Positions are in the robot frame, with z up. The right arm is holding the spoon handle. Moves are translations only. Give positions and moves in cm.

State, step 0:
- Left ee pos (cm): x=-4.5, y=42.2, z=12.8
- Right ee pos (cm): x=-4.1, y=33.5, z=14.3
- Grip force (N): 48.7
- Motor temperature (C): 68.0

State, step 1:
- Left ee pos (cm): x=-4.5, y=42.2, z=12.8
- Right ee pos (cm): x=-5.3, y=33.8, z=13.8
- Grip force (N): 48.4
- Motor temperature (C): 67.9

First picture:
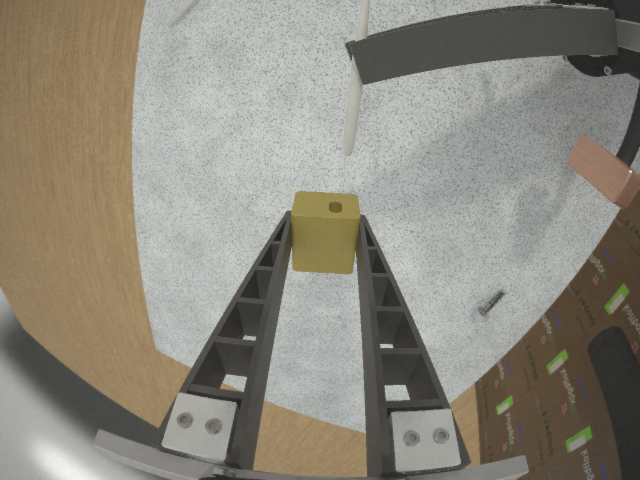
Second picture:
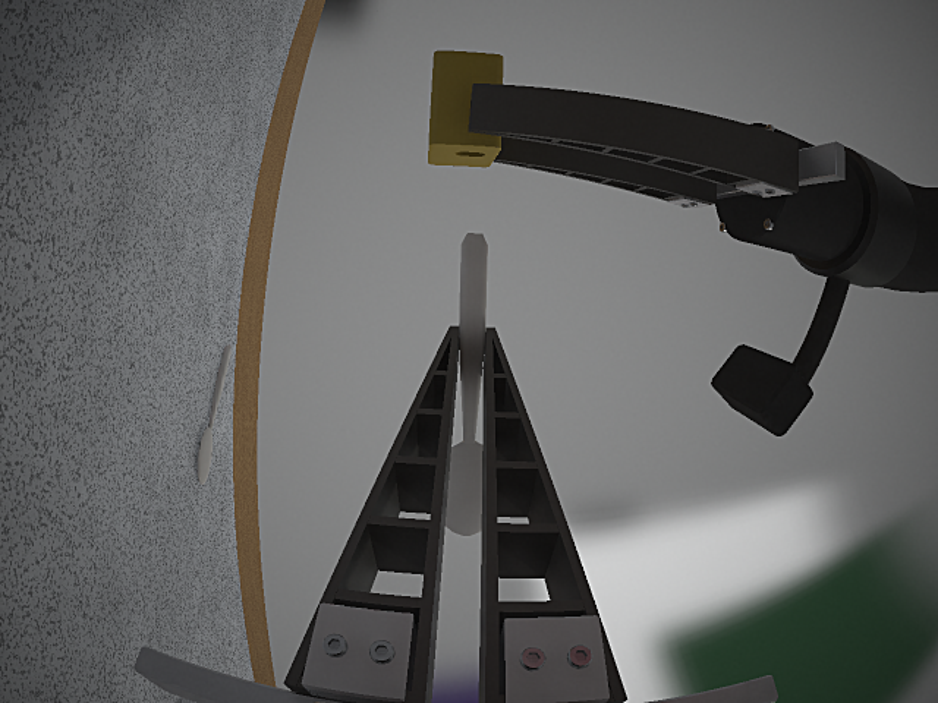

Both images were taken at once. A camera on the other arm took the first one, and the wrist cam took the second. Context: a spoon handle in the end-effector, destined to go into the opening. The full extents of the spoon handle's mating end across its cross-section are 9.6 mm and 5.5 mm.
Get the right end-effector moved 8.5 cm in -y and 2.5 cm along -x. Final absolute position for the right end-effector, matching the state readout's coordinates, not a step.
x=-7.8, y=25.3, z=13.8
